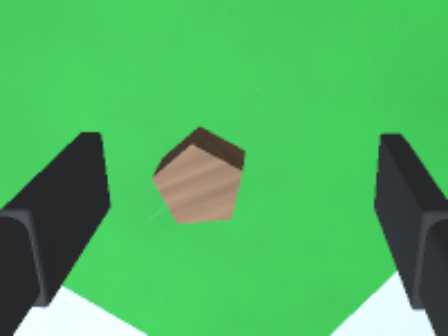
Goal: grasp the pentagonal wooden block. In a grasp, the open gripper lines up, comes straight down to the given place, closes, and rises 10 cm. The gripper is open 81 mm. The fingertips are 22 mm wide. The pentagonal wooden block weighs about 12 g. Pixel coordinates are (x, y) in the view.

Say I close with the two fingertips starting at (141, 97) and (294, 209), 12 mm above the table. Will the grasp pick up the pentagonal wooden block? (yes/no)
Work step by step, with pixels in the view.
Way in: clear.
The fingers overlap it by 8 mm from their tips.
Width at the pads: 32 mm
Once gripped, the pads press on it about 20° from head-on.
Weight: about 12 g
Center of mass: (202, 176), 11 mm horizontally from the middle of where it's gripped
The pads can hold that.
Answer: yes
